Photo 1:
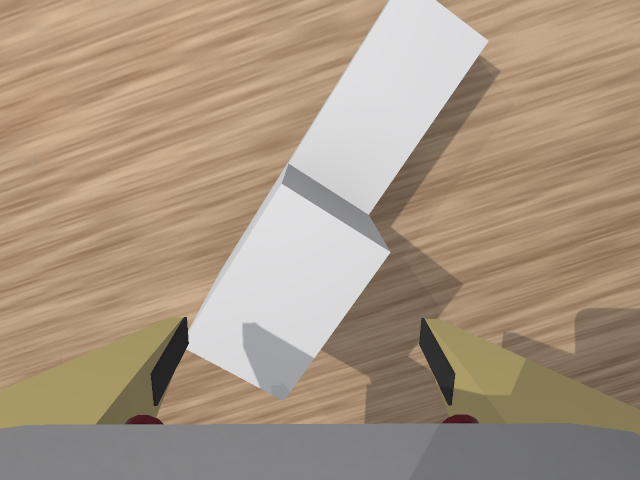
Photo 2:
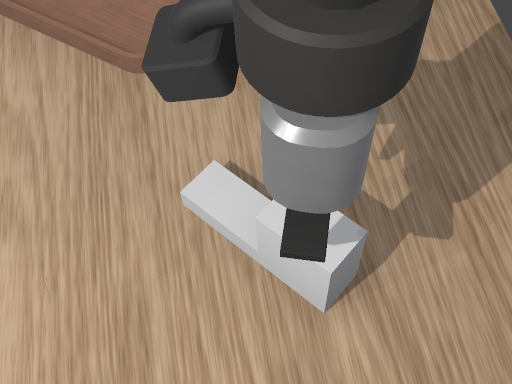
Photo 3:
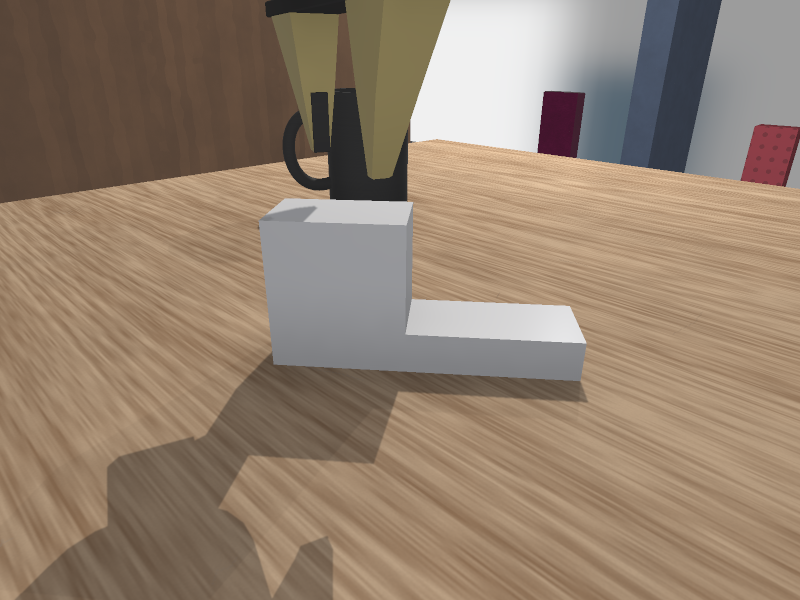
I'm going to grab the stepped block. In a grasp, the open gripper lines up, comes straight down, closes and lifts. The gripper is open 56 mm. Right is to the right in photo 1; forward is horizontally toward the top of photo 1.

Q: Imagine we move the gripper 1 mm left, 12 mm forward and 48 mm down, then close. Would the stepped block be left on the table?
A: No.
